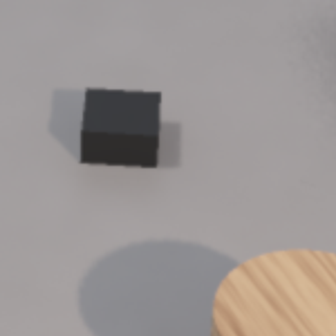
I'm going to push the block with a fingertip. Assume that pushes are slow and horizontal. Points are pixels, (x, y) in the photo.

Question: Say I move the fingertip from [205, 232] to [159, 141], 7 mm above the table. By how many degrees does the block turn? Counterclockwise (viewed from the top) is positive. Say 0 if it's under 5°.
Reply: 37
